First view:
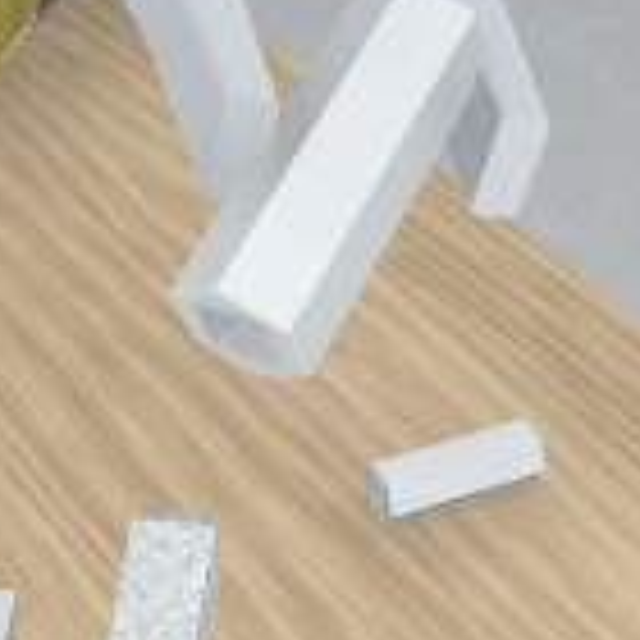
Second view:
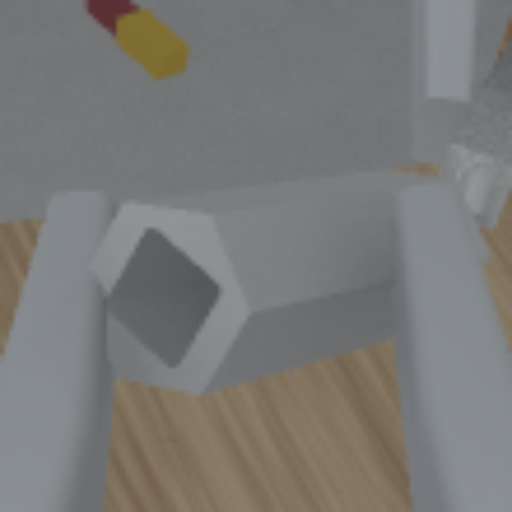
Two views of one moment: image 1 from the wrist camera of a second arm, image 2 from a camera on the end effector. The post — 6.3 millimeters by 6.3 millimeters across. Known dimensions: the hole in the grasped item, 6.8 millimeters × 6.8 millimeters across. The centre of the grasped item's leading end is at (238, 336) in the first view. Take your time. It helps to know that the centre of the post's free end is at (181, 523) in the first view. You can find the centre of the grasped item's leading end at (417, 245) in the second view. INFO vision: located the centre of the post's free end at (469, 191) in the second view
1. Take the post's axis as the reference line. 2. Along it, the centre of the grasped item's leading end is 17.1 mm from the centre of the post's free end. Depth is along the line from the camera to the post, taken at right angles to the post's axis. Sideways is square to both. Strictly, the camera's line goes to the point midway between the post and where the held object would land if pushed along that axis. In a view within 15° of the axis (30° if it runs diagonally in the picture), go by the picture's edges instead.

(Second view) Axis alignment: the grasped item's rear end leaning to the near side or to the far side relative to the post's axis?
Near side

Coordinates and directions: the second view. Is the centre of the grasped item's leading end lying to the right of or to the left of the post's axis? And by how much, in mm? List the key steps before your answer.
Leading end at (417, 245), post at (469, 191)
Gap along the axis ≈ 17.1 mm
Pushed straight on, it lands at (449, 183)
Its miss has a component of 21.3 px left
Scale that way ≈ 11.32 px/mm
Offset = 21.3 / 11.32 = 1.9 mm
Final answer: Left, 1.9 mm

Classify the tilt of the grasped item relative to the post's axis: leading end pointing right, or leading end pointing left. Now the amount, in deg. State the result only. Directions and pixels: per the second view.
Right, 21°

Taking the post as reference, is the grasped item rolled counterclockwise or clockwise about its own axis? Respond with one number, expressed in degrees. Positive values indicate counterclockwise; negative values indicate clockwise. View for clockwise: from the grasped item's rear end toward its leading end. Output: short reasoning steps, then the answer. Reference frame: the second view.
Across its leading end, its midline runs from (365, 202) to (470, 289)
Matched to the post, that would run from (359, 214) to (477, 276)
So it's rolled about 11° clockwise
Final answer: -11
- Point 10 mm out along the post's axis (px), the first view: (201, 410)
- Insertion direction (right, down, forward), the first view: [-0.18, 0.90, -0.39]
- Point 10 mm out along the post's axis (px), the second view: (452, 226)
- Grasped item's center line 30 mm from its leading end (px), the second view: (203, 289)
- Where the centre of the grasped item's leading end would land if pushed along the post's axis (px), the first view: (205, 525)

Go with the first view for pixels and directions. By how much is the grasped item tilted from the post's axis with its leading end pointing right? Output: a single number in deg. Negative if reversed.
-19

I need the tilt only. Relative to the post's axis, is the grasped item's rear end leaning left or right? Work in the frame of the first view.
Right
